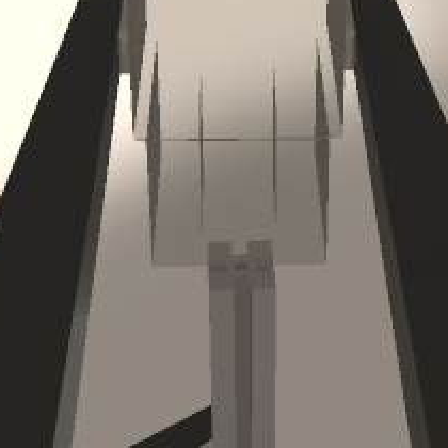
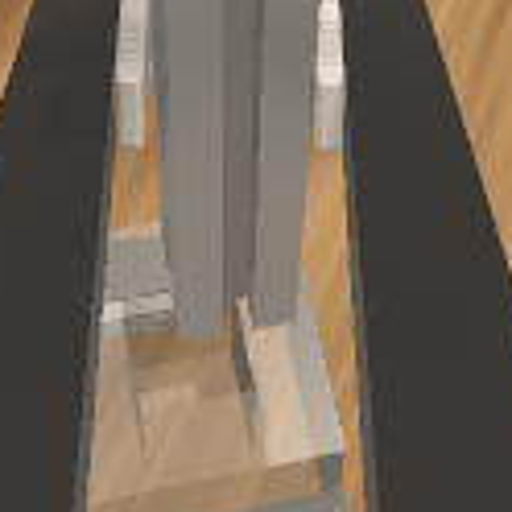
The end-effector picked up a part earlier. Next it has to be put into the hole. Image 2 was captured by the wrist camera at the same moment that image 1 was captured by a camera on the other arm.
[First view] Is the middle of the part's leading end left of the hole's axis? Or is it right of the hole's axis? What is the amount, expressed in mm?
0.3 mm right

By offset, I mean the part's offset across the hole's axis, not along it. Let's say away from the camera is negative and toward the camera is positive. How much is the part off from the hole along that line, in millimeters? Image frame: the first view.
-3.7 mm
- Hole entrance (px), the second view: (187, 344)
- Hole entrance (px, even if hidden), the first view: (238, 205)
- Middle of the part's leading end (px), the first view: (241, 264)
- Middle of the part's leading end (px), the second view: (227, 275)
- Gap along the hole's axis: 14.6 mm
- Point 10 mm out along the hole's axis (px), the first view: (239, 259)
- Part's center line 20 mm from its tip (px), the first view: (242, 362)

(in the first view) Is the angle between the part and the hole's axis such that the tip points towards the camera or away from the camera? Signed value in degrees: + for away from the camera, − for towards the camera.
0
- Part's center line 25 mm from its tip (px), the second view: (228, 157)
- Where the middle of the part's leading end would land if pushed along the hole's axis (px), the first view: (240, 187)
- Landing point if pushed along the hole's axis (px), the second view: (226, 333)
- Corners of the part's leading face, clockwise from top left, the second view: (160, 228), (273, 209), (295, 323), (178, 342)
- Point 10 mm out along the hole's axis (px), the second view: (186, 305)
